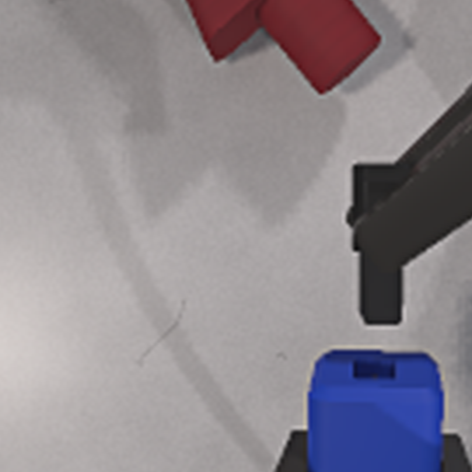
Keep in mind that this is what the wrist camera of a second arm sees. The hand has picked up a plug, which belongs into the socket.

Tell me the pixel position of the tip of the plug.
(379, 318)

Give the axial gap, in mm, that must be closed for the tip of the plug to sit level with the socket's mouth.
6 mm

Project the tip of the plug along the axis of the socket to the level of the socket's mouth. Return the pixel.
(378, 359)

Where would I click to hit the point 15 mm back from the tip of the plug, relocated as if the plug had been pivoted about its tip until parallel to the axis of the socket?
(382, 213)

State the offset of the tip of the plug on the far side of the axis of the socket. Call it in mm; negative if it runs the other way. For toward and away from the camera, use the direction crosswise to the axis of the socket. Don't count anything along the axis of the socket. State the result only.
4

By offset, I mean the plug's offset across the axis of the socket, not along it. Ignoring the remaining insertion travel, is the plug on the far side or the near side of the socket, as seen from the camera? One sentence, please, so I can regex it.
It is on the far side.

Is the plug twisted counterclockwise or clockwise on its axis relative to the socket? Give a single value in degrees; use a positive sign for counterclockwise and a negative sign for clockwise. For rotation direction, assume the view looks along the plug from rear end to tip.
6.4

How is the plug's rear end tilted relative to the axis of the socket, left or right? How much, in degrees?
0.2 degrees left
